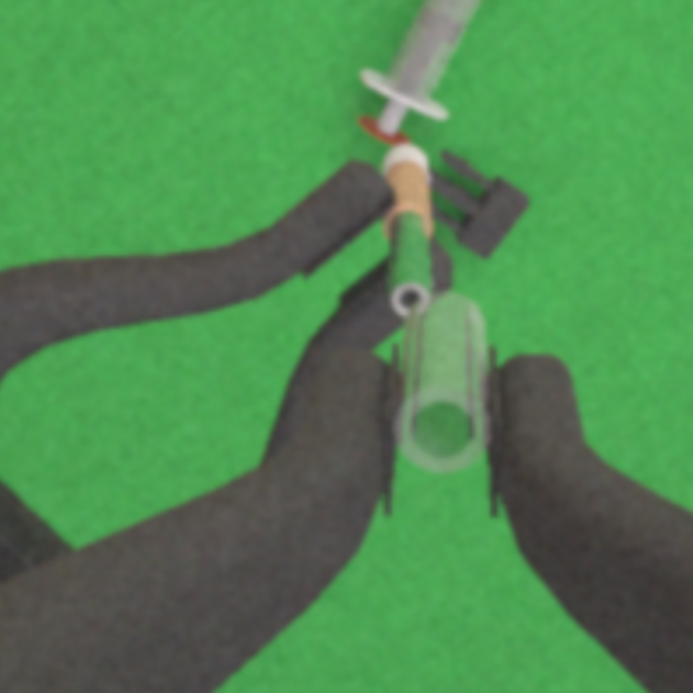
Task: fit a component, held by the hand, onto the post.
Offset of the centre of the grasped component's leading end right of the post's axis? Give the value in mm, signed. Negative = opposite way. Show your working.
Leading end at (444, 327), post at (410, 299)
Gap along the axis ≈ 11.3 mm
Pushed straight on, it lands at (440, 293)
Its miss has a component of 30.7 px right
Scale that way ≈ 8.2 px/mm
Offset = 30.7 / 8.2 = 3.7 mm
Final answer: +3.7
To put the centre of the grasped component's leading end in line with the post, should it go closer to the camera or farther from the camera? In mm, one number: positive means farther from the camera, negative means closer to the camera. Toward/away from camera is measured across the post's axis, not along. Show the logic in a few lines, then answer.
Leading end at (444, 327), post at (410, 299)
Gap along the axis ≈ 11.3 mm
Pushed straight on, it lands at (440, 293)
Its miss has a component of 4.6 px closer to the camera
Scale that way ≈ 7.68 px/mm
Offset = 4.6 / 7.68 = 0.6 mm
Final answer: +0.6
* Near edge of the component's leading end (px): (442, 290)
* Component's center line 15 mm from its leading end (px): (443, 383)
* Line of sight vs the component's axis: 22 deg
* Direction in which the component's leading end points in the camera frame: [0.05, -0.38, 0.92]
